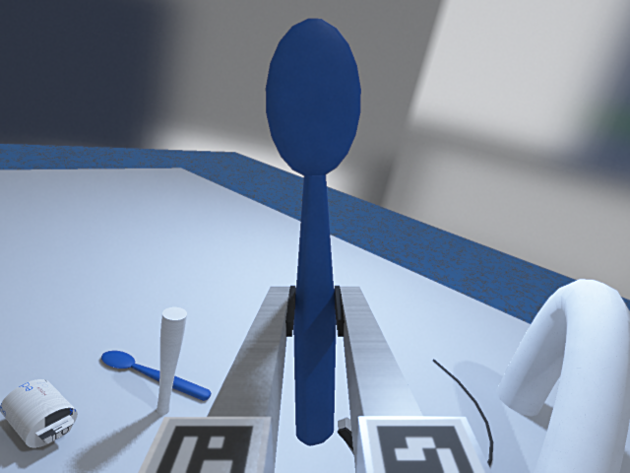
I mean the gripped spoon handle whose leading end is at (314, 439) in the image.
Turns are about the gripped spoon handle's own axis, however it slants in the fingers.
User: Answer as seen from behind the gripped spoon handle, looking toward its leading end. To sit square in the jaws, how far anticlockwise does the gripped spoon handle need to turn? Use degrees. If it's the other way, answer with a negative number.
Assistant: -16.9
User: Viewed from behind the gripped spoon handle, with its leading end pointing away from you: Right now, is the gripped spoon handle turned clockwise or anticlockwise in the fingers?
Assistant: Anticlockwise
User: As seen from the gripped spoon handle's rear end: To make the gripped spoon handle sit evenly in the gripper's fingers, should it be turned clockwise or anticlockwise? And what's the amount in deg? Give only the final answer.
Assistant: Clockwise, 16.9 deg
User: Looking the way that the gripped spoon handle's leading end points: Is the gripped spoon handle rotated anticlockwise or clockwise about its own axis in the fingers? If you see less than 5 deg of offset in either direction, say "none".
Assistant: Anticlockwise
